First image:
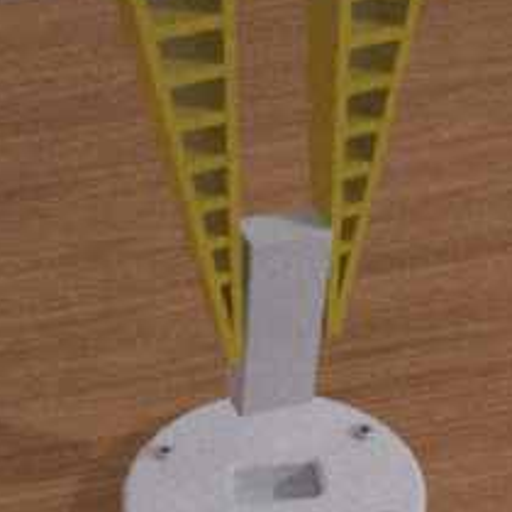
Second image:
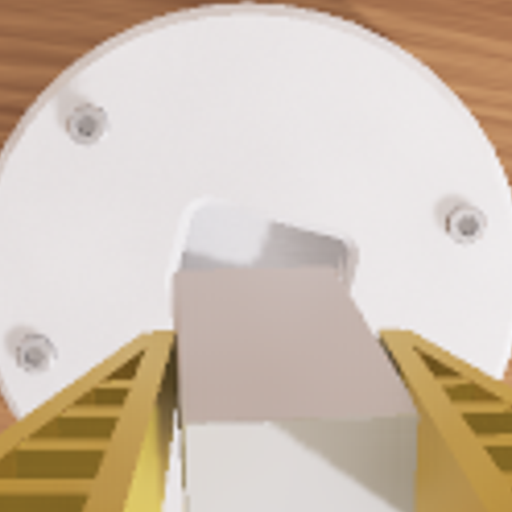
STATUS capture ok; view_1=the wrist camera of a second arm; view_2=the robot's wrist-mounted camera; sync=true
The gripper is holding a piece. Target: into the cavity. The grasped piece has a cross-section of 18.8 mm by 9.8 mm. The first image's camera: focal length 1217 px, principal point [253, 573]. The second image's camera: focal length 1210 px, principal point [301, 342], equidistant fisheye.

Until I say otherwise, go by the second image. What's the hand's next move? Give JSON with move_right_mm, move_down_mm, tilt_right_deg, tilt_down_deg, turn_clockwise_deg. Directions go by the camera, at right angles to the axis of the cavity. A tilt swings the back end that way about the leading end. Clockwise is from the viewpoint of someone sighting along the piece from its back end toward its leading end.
{"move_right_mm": 1.1, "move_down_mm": 1.1, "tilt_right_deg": -5, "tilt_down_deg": -2, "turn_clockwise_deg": 15}
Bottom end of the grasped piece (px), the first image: [268, 397]
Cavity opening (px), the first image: [276, 479]
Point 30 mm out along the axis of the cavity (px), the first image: [274, 387]
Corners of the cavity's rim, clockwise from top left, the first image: [230, 466], [315, 457], [323, 492], [236, 502]
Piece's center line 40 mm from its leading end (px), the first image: [281, 253]
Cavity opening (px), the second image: [262, 269]
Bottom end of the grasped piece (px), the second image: [254, 309]
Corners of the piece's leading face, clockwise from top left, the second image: [171, 270], [336, 266], [335, 348], [173, 353]
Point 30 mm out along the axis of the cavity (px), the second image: [264, 327]
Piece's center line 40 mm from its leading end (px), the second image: [295, 444]
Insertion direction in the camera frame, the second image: [-0.04, -0.27, 0.96]
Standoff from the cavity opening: 26.5 mm
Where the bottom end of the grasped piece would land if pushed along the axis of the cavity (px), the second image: [254, 261]
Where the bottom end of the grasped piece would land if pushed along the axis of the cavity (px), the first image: [270, 477]
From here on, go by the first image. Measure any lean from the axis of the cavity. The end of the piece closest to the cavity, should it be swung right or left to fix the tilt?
It should be swung right.
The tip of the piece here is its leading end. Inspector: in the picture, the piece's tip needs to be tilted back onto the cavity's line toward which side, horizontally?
Right
